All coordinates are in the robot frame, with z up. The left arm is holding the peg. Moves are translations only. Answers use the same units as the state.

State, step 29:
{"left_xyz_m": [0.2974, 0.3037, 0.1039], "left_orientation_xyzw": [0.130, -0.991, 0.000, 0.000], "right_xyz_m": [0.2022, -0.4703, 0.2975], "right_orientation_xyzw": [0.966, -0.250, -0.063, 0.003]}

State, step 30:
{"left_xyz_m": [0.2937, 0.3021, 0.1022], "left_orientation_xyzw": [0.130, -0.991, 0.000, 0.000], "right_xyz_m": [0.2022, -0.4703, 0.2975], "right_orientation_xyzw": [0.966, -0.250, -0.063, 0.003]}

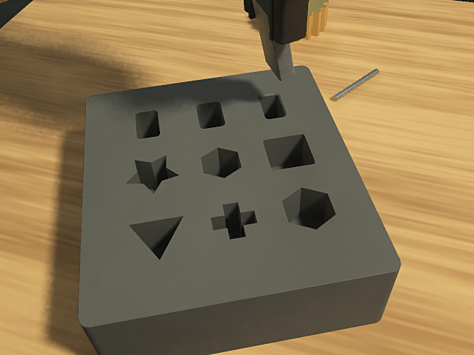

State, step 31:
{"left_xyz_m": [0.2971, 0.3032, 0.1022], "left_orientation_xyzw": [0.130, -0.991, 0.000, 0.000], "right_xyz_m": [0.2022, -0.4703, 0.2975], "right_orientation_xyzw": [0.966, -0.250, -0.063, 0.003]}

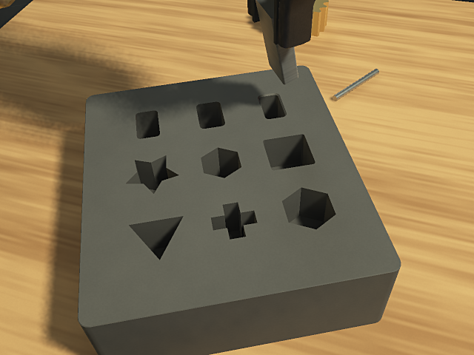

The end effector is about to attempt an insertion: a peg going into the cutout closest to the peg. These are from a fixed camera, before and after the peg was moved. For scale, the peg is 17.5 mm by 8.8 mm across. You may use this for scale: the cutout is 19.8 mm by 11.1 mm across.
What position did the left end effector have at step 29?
[0.2974, 0.3037, 0.1039]
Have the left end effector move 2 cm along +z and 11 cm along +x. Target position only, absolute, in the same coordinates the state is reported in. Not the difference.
[0.4071, 0.3032, 0.1222]
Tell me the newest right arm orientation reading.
[0.966, -0.250, -0.063, 0.003]
